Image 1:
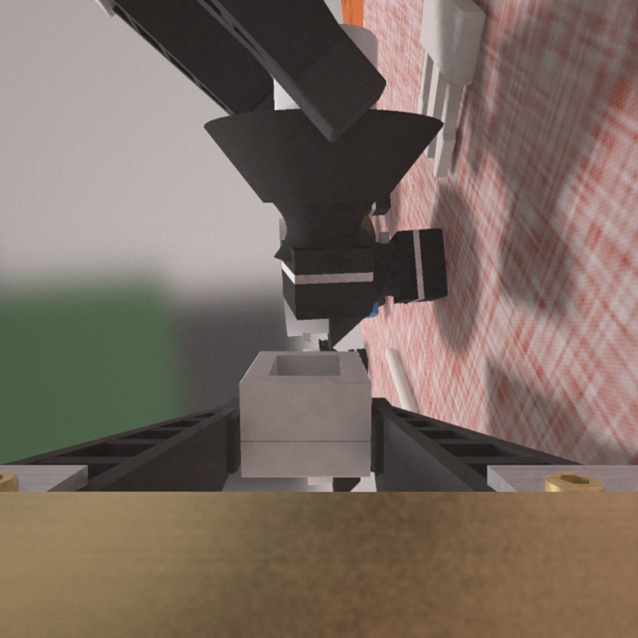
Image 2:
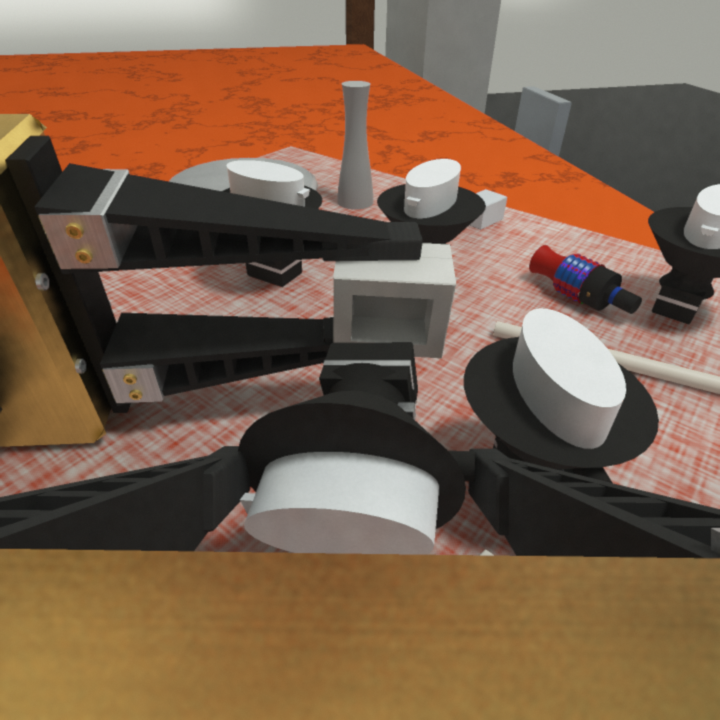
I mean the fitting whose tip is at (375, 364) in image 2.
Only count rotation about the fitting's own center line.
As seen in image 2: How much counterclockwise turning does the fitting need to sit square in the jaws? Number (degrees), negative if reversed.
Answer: -8
